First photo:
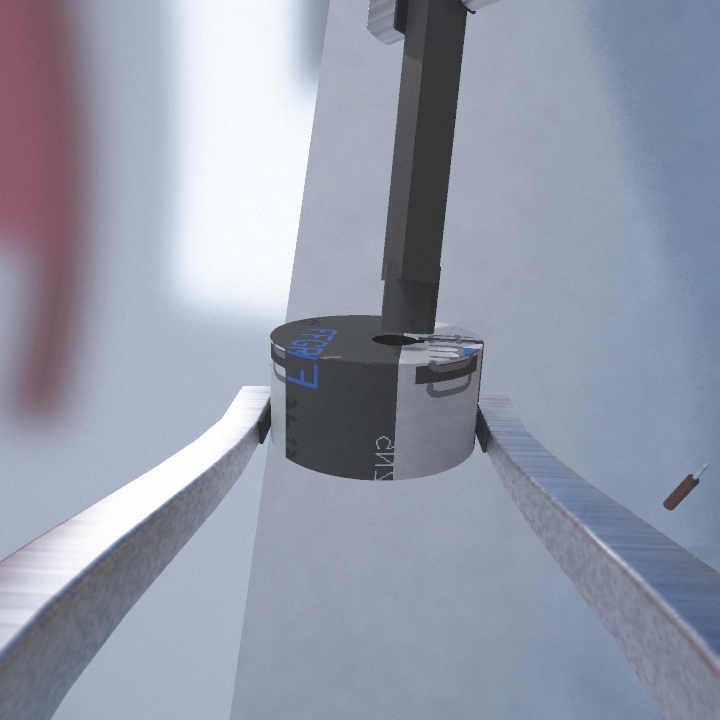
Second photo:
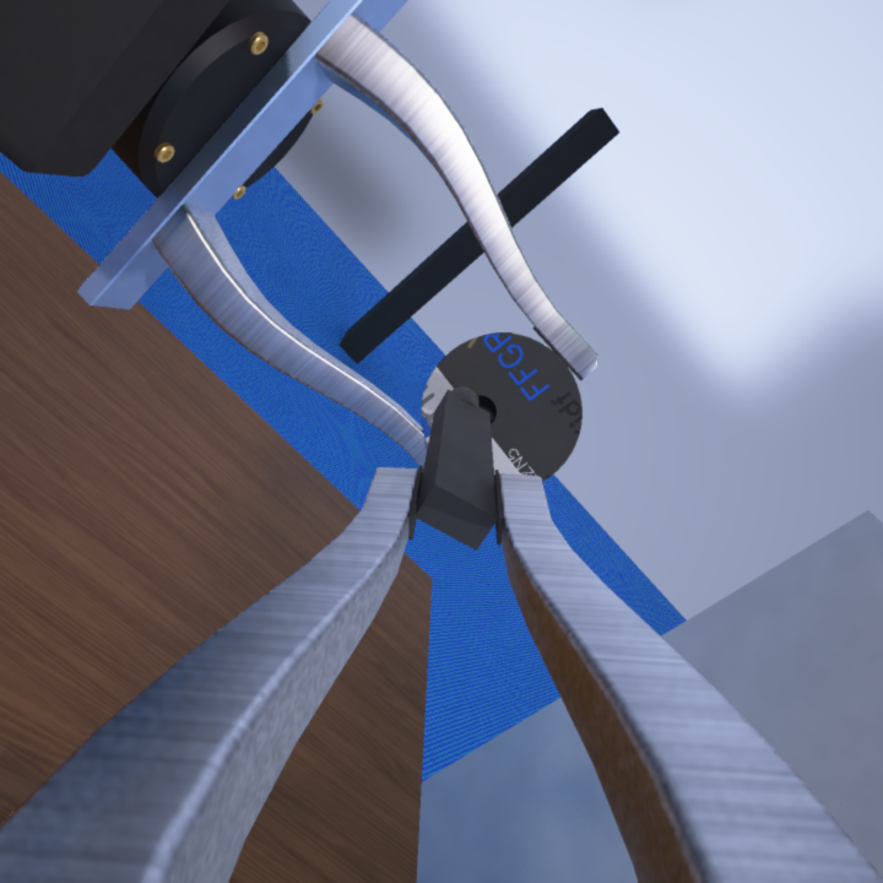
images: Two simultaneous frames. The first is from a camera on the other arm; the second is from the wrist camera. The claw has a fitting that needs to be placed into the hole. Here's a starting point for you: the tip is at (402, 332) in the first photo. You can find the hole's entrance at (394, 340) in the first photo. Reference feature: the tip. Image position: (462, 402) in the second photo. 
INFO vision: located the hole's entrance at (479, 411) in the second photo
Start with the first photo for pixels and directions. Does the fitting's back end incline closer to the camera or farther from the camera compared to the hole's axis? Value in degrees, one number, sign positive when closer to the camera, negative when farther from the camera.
-10
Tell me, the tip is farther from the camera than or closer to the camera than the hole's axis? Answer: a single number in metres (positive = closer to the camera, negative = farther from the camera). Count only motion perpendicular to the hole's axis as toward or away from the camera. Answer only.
0.0046
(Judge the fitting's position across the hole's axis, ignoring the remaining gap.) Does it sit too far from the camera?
No.
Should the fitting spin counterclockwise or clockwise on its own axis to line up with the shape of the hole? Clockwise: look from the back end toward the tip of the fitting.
clockwise
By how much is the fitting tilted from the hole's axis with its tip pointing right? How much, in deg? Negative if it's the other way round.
-3
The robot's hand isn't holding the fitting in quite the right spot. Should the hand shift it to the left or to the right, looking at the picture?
It should shift it to the left.
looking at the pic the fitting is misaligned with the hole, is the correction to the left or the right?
to the left
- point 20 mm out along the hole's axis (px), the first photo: (400, 224)
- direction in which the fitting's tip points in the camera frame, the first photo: [-0.09, 0.99, 0.10]
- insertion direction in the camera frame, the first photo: [-0.03, 0.96, 0.26]
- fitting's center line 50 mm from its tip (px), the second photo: (458, 483)
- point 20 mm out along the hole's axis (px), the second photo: (474, 423)
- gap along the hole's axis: 0.0025 m
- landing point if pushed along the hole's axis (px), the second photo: (463, 401)
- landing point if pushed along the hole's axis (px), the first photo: (402, 346)
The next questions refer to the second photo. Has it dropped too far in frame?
No
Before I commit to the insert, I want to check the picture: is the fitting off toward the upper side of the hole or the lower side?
It's off toward the upper side in the picture.
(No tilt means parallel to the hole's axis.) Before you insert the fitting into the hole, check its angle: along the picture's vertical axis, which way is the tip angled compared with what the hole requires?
Up
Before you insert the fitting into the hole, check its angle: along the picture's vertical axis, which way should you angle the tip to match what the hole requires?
Down
